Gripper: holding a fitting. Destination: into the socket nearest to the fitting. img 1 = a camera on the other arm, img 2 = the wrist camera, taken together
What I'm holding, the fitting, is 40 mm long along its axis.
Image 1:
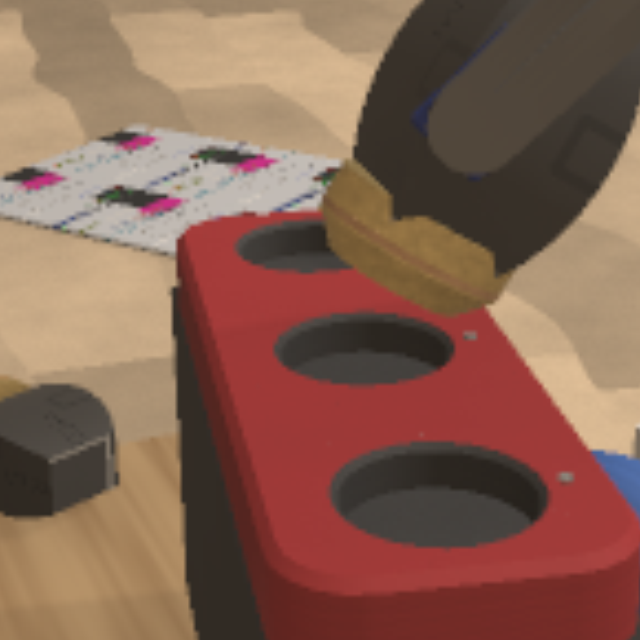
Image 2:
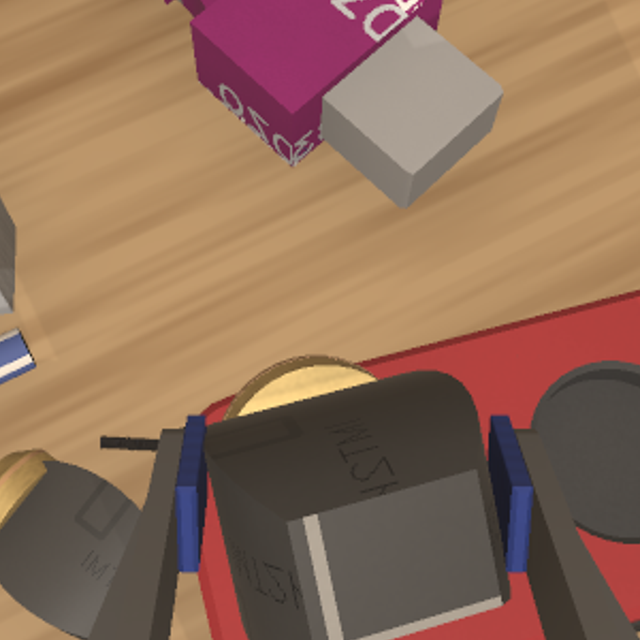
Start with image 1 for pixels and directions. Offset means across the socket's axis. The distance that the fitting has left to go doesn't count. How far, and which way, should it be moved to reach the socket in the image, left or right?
5.9 mm right
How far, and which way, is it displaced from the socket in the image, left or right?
5.9 mm left
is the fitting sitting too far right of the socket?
no
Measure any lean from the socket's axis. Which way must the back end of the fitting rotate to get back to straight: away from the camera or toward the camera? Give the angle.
Toward the camera, 13°
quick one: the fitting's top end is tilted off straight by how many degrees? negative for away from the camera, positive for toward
-13°
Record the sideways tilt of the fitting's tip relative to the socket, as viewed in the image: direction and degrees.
Left, 30°
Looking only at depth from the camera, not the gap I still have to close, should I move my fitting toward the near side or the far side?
Toward the far side.
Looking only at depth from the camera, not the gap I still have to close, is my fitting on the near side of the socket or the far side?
It's on the near side.
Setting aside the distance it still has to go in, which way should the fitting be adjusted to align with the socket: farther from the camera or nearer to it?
Farther
